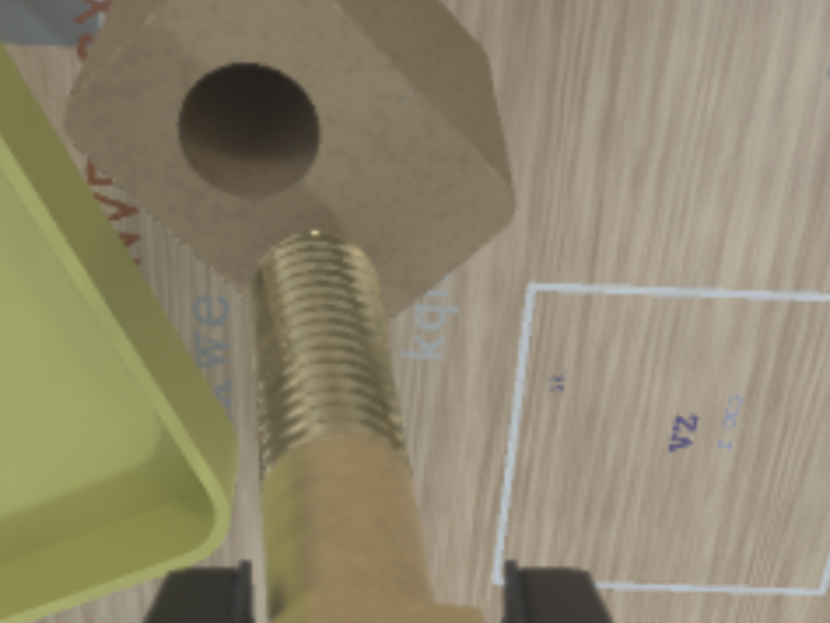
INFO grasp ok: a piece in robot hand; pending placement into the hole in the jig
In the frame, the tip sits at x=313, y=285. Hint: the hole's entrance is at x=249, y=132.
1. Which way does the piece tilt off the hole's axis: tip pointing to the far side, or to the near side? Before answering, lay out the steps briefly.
Tip at x=313, y=285
50 mm back along its center line: x=345, y=563
If it were straight, that would be at x=297, y=540
The difference has a component of 19.8 px to the far side
At about 8.2 px/mm, that's 19.8 / 8.2 = 2.4 mm
Its tail end leans asin(2.4 / 50) = 3° that way, so its tip points to the near side
Answer: Near side

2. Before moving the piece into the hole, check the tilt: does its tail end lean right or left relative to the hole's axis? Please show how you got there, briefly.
Tip at x=313, y=285
50 mm back along its center line: x=345, y=563
If it were straight, that would be at x=297, y=540
The difference has a component of 51.9 px right
At about 10.53 px/mm, that's 51.9 / 10.53 = 4.9 mm
Its tail end leans asin(4.9 / 50) = 6° that way, so its tip points left
Answer: Right

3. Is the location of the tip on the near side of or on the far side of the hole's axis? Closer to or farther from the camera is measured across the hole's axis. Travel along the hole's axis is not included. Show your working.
Tip at x=313, y=285, hole at x=249, y=132
Gap along the axis ≈ 6.6 mm
Pushed straight in, it lands at x=315, y=260
Its miss has a component of 118.2 px to the far side
Scale that way ≈ 7.49 px/mm
Offset = 118.2 / 7.49 = 15.8 mm
Answer: Far side
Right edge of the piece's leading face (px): x=372, y=289
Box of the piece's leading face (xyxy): [254, 233, 372, 334]
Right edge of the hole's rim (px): x=319, y=141
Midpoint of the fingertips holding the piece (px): x=378, y=596
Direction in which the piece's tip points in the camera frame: [-0.10, -0.63, 0.77]
